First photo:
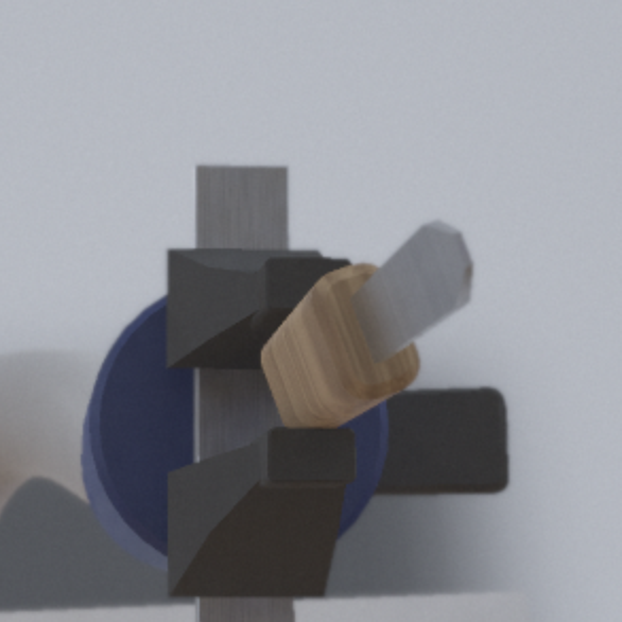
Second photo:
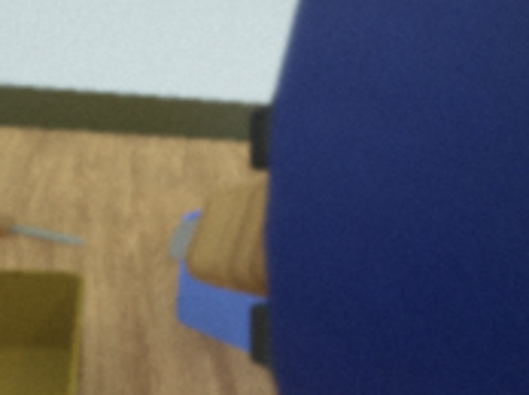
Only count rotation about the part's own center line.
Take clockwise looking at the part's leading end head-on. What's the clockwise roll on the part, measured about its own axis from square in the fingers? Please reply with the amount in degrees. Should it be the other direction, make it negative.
-20
